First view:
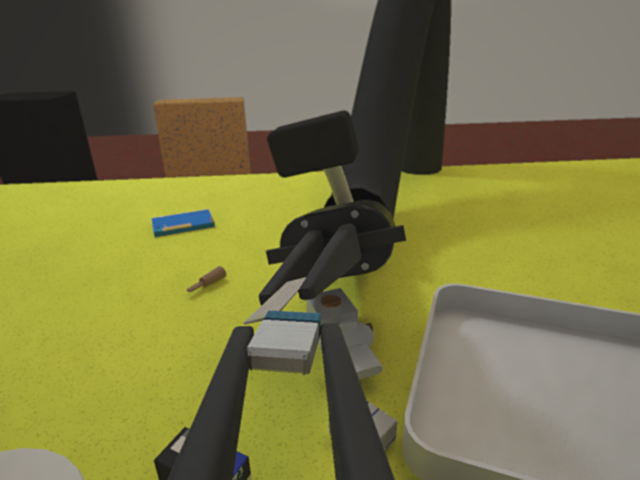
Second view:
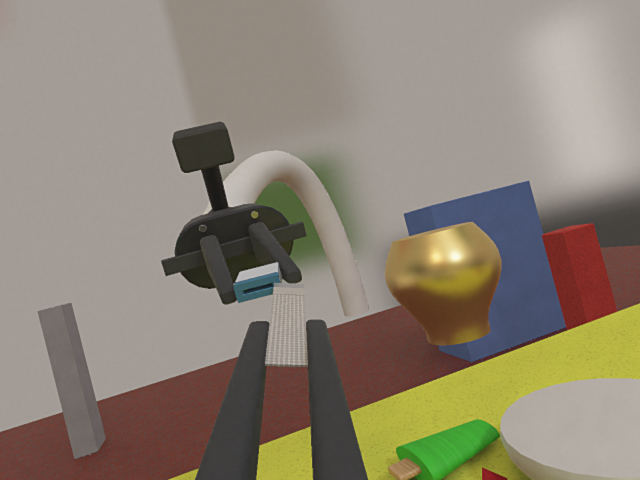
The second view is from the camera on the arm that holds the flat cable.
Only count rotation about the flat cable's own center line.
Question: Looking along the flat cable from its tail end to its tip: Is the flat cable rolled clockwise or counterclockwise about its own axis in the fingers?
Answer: clockwise
